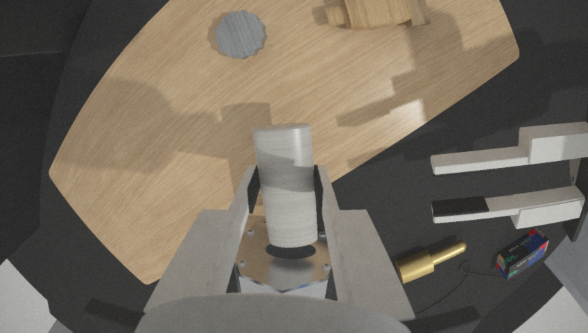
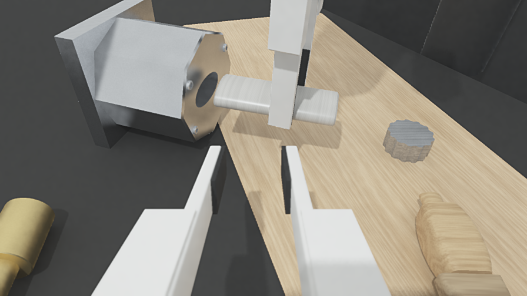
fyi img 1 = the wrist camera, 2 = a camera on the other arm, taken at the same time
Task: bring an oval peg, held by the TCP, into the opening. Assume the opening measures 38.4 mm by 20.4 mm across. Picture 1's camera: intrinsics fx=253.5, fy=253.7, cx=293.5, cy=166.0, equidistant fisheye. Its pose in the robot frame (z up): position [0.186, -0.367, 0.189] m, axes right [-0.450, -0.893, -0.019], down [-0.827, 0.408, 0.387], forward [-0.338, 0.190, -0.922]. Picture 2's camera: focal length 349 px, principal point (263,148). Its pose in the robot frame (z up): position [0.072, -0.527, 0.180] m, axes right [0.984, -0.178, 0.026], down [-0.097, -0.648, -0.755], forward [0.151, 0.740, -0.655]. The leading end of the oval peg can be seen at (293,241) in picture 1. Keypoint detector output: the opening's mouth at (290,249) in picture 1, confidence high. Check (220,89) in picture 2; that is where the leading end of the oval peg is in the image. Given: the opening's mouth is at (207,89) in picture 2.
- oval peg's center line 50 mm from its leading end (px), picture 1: (286,176)
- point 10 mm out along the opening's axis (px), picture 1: (290,239)
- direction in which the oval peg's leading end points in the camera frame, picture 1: [0.09, 0.93, 0.35]
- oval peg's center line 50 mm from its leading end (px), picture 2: (289,101)
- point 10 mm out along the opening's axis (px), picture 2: (220,91)
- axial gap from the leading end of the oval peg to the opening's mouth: 11.4 mm
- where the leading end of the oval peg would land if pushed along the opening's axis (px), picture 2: (205,86)
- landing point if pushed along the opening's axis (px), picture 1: (293,252)
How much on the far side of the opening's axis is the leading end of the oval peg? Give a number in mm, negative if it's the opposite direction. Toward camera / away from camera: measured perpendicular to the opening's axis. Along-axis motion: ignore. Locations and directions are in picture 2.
-3.5
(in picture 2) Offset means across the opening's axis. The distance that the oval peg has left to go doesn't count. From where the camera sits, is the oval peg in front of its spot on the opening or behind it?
in front
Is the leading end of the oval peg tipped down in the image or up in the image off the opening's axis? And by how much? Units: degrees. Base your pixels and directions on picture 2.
down, 1.8 degrees
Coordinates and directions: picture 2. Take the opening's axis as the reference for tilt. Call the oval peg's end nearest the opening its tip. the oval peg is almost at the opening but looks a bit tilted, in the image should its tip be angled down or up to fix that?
its tip should be angled up.
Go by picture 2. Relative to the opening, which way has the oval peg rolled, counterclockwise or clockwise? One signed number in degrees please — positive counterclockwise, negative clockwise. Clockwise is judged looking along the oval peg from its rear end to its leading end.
1.2
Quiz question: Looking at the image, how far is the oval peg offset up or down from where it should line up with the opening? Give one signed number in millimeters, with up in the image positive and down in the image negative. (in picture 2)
+1.5 mm
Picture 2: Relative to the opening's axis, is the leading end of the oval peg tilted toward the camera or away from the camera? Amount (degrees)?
toward, 6.7 degrees
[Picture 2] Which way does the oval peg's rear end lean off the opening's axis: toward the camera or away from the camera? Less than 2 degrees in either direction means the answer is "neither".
away
